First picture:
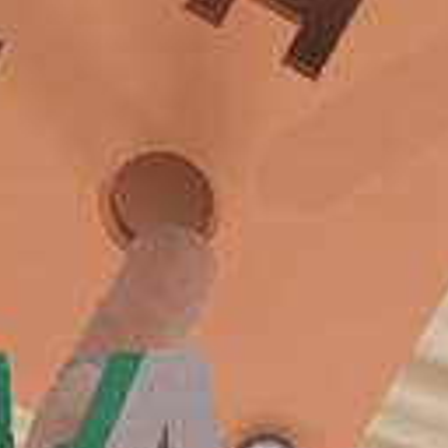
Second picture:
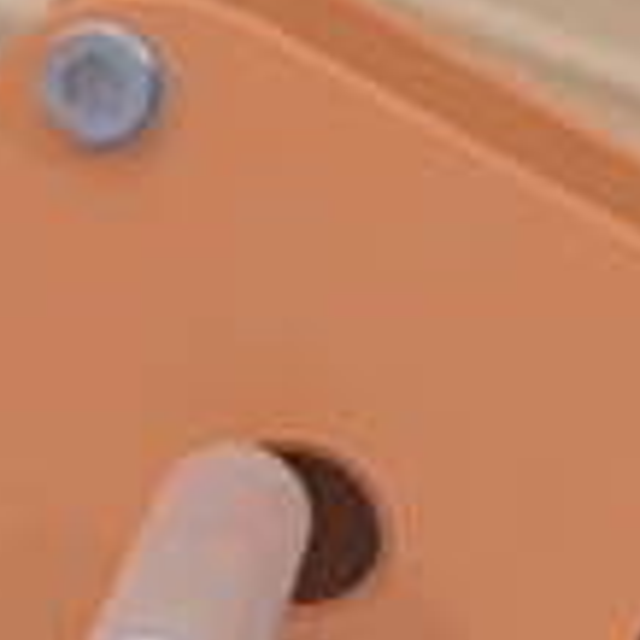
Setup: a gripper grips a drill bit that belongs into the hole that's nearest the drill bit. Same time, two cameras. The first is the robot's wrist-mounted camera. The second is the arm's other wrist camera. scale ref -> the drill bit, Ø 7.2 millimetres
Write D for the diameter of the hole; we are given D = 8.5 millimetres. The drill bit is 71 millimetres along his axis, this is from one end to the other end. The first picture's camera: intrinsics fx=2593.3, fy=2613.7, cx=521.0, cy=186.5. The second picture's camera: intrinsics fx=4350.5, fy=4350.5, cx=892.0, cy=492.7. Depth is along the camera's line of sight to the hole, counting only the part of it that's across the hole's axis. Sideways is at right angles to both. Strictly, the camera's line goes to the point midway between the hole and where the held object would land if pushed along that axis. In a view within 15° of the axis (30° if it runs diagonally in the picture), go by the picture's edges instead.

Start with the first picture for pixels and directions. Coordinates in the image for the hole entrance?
x=160, y=204
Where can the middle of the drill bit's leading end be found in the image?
x=172, y=265
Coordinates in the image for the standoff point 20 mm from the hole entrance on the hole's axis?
x=125, y=280
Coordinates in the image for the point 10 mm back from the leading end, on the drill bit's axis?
x=152, y=305
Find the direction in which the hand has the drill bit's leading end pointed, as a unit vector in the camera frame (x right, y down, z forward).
[0.03, -0.27, 0.96]
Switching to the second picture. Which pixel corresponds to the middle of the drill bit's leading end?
x=234, y=514
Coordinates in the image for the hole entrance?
x=290, y=541
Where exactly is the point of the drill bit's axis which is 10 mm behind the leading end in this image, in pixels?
x=209, y=575
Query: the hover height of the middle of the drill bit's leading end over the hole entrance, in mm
6
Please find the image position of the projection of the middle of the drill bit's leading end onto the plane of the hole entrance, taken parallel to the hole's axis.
x=253, y=478
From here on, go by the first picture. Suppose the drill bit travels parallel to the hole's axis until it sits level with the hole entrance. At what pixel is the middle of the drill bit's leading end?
x=182, y=242
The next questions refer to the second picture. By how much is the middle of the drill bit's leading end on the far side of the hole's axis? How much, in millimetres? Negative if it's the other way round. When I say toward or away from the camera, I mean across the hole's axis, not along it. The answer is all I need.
-2
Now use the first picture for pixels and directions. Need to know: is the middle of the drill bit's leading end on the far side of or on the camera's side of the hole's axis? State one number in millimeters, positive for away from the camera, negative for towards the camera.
2
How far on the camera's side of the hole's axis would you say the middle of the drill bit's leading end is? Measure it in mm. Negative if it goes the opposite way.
-2
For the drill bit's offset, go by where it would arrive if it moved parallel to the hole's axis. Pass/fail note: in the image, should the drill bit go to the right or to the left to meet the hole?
To the left
